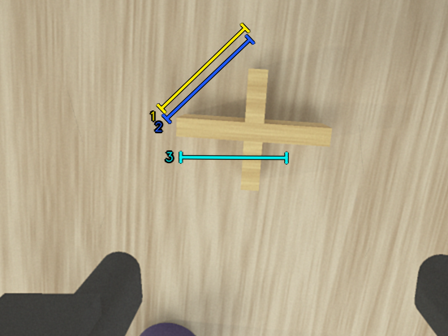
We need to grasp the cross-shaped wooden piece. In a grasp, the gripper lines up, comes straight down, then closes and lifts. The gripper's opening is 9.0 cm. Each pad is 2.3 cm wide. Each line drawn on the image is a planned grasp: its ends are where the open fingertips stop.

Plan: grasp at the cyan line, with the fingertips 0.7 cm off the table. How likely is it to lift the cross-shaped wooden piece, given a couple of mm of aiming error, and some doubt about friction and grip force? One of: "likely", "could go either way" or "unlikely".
likely
